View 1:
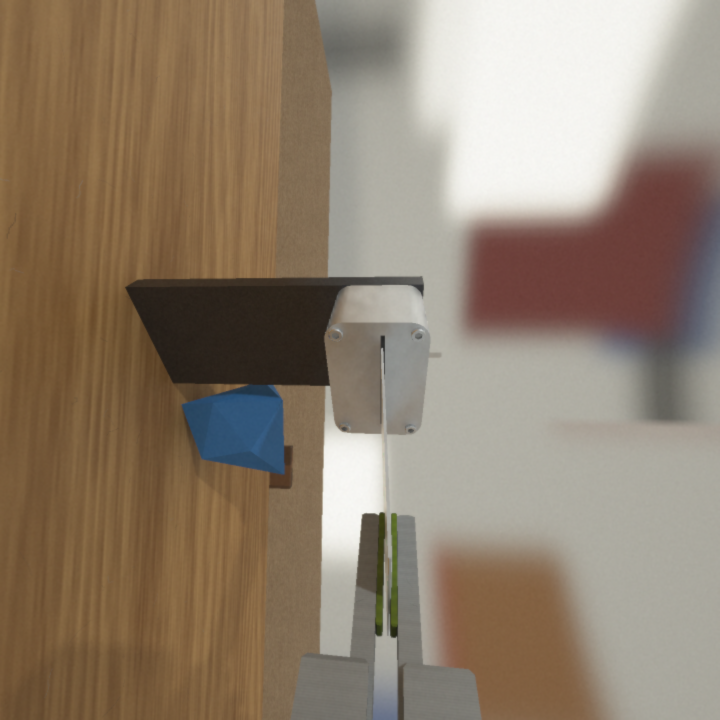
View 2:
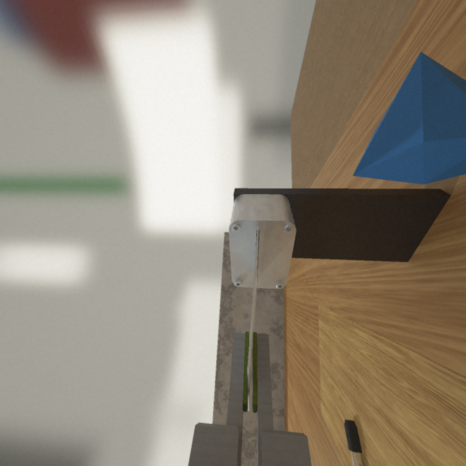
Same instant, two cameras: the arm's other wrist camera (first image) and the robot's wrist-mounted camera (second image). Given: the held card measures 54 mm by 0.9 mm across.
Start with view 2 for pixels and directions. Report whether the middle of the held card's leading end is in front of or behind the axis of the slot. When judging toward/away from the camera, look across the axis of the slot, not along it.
In front

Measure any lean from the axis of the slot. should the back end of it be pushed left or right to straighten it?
right

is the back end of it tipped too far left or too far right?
left

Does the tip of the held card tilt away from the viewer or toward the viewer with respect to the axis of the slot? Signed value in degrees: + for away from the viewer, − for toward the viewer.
-1
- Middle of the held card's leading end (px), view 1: x=382, y=394
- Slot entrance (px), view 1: x=382, y=384
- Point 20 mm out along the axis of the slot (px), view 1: x=381, y=413
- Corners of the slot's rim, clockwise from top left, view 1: x=380, y=335, x=385, y=335, x=384, y=423, x=380, y=423
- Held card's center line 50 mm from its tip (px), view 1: x=385, y=485
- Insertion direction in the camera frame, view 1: [0.07, -0.59, 0.80]
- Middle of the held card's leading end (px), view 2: x=257, y=255
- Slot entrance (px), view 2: x=256, y=259
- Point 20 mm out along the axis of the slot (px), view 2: x=256, y=279
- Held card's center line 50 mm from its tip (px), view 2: x=253, y=316
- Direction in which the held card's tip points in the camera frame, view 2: [0.13, -0.60, 0.79]
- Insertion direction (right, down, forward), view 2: [0.10, -0.60, 0.80]
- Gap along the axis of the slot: 0.2 cm
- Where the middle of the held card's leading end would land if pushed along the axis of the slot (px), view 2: x=257, y=254
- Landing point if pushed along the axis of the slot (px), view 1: x=382, y=392

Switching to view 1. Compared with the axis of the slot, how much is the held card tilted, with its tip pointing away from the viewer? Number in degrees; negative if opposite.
1

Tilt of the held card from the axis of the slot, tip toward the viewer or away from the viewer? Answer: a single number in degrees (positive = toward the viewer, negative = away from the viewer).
-1
